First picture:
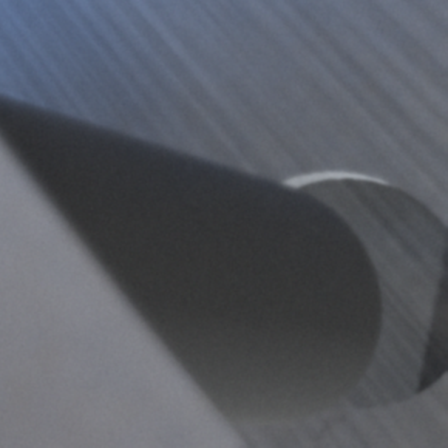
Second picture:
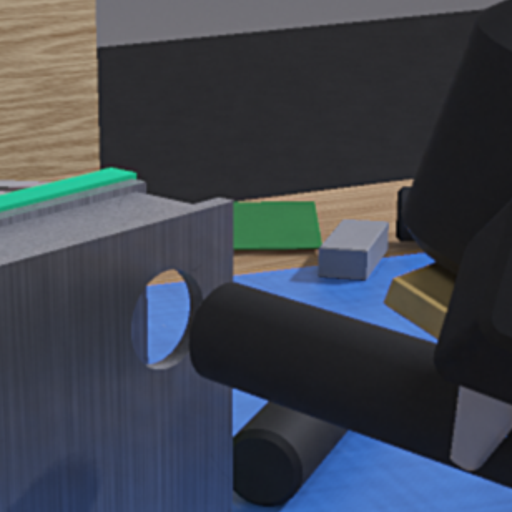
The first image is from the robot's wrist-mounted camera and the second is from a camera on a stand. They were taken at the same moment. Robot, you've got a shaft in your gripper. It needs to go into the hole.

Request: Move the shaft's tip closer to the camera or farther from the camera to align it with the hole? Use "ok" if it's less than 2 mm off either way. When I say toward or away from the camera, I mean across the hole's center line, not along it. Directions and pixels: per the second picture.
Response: Closer
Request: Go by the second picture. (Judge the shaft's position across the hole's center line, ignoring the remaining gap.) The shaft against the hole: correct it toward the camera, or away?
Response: toward the camera
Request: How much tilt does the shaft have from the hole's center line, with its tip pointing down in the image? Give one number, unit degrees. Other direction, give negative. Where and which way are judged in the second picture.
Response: -1
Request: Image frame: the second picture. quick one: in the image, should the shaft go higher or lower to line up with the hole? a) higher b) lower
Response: b
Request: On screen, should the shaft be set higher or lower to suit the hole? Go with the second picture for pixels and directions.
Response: lower
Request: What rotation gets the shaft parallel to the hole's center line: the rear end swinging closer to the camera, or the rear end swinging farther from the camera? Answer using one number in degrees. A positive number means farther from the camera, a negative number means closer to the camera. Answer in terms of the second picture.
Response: -4
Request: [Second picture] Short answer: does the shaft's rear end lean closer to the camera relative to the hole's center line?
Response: No
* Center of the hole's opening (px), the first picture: [335, 287]
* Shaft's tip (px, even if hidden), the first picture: [257, 299]
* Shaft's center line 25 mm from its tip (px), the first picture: [134, 280]
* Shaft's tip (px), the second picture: [216, 328]
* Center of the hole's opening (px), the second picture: [168, 319]
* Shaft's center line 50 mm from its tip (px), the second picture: [392, 387]
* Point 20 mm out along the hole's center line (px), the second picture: [229, 338]
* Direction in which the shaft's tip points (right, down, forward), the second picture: [-0.67, -0.29, 0.68]
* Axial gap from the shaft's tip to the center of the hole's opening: 1.16 cm
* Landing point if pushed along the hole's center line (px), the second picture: [181, 318]
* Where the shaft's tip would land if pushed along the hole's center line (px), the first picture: [295, 304]
